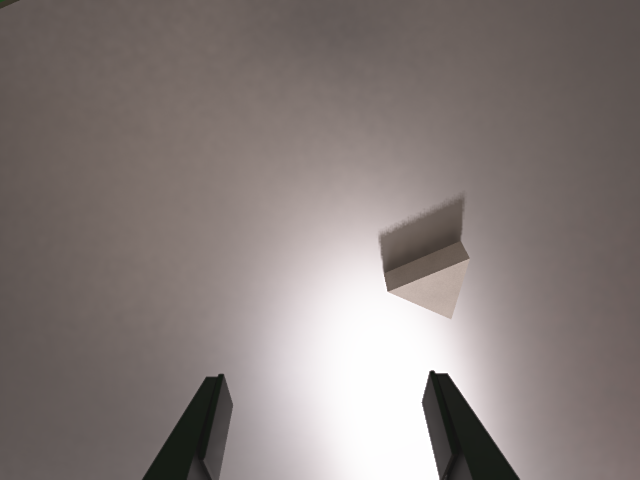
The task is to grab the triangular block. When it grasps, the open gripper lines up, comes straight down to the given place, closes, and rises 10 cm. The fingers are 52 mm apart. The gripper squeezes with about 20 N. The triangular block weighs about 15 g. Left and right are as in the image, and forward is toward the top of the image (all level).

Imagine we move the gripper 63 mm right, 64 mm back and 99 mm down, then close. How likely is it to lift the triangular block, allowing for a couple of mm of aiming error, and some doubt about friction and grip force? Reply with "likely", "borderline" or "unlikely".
borderline

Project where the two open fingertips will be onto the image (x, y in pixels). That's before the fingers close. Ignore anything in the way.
[386, 294] and [476, 293]

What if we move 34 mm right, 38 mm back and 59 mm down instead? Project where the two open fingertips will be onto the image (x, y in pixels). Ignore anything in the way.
[341, 317] and [456, 315]

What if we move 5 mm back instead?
[231, 400] and [421, 397]
